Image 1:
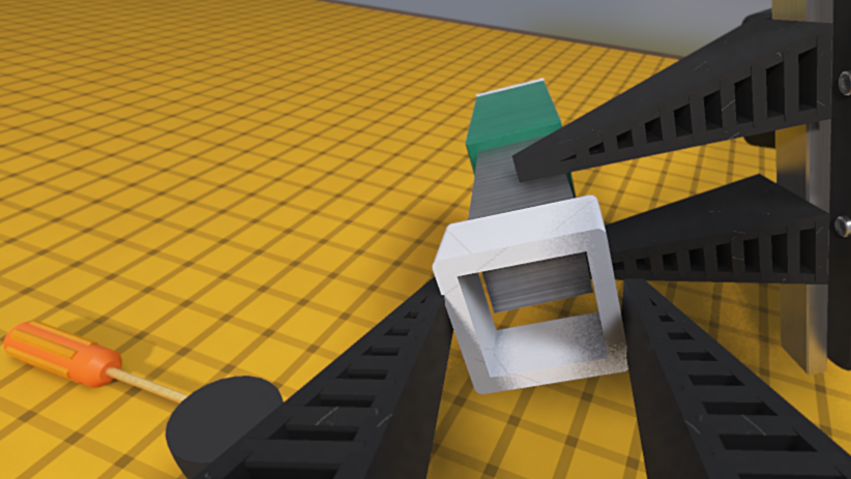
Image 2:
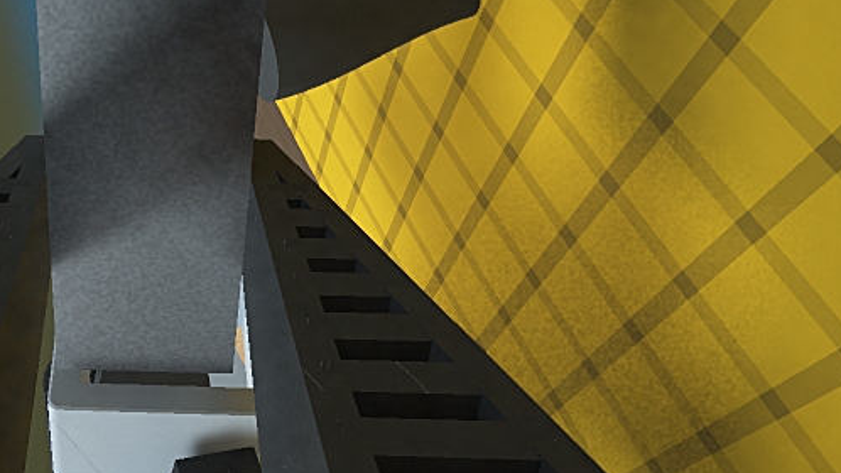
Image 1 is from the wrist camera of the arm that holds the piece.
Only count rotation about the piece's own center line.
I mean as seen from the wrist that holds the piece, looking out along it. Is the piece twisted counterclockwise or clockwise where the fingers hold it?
Counterclockwise
